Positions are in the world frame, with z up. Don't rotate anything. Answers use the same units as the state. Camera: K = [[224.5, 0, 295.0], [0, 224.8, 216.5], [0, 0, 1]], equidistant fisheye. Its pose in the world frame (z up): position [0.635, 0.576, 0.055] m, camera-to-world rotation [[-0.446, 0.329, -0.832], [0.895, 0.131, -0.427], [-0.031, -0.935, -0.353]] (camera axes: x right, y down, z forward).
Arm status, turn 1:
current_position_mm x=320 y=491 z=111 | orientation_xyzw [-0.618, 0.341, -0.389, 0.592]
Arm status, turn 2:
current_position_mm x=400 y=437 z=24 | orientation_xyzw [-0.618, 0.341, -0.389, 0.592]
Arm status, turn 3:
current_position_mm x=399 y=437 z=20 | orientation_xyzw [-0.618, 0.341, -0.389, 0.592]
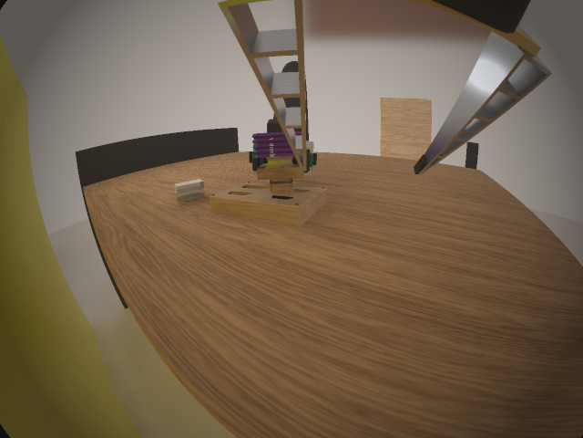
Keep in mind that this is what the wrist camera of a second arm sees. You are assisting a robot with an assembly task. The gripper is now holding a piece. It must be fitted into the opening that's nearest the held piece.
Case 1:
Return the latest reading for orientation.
[-0.618, 0.341, -0.389, 0.592]

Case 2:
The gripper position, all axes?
x=399 y=437 z=20
